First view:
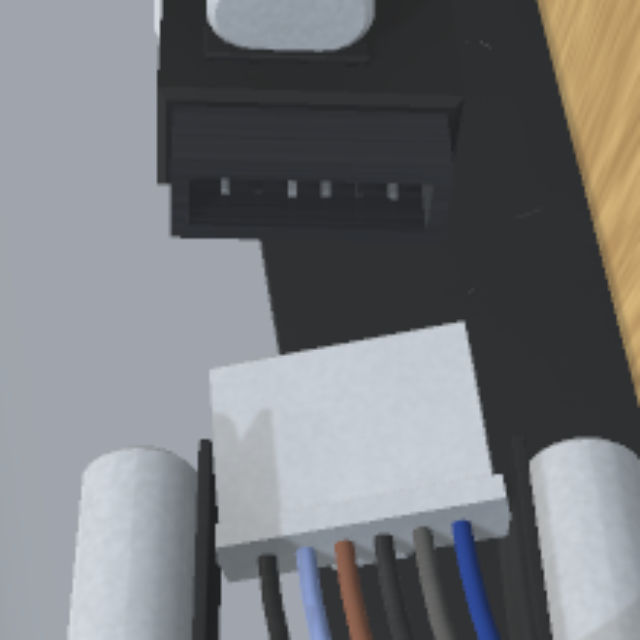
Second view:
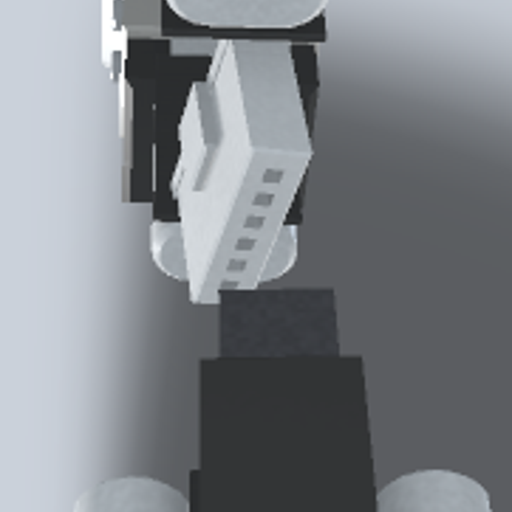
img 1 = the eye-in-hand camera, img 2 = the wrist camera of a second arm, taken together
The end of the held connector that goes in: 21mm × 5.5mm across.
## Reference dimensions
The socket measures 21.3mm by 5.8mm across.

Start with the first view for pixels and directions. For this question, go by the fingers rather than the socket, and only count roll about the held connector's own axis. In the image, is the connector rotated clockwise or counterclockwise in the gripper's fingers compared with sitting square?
counterclockwise
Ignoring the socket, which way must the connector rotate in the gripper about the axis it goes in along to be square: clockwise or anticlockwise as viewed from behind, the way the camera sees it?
clockwise
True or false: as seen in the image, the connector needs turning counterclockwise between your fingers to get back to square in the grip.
False
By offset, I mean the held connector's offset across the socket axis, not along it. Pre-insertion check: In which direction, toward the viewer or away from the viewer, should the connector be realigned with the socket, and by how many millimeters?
Toward the viewer, 1.9 mm
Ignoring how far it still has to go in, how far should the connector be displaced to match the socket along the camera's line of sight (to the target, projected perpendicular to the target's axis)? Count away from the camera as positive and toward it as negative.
-1.9 mm
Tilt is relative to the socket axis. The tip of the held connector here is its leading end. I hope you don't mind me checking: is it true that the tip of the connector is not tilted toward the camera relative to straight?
No
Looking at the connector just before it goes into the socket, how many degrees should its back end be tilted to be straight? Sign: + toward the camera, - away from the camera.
+6°
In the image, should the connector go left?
Yes
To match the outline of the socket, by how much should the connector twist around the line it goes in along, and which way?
Clockwise, 15°.
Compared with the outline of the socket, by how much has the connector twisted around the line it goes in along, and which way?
Anticlockwise, 15°.
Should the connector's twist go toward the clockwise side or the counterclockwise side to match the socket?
clockwise
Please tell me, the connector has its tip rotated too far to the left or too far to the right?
Too far to the left.
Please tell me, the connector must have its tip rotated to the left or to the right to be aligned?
To the right.
